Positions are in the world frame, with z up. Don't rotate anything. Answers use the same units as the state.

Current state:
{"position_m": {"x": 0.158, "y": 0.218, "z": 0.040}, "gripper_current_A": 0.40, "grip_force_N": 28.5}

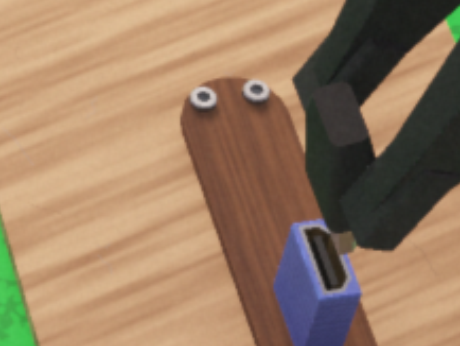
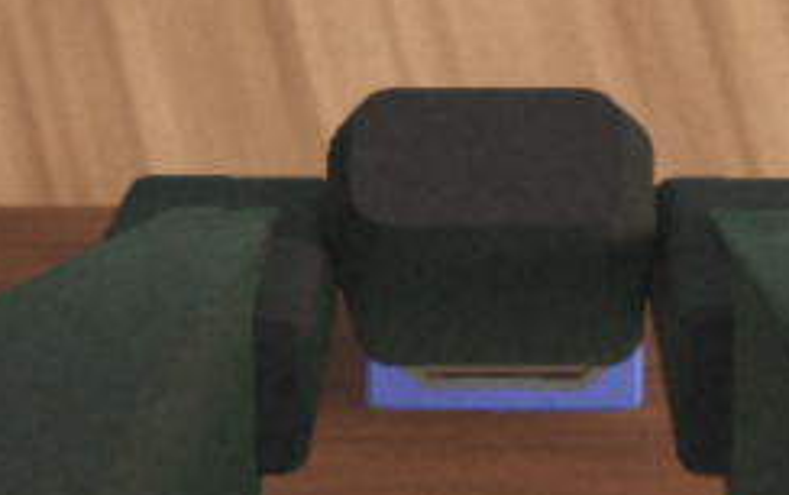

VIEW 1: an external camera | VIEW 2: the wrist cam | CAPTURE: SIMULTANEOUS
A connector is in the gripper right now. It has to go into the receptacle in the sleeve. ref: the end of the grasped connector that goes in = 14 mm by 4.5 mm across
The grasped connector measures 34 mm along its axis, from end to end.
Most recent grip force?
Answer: 28.5 N
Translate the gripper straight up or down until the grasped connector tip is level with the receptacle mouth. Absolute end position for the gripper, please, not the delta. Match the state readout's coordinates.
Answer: {"x": 0.158, "y": 0.218, "z": 0.029}
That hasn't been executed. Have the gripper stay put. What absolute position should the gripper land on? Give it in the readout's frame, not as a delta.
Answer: {"x": 0.158, "y": 0.218, "z": 0.040}
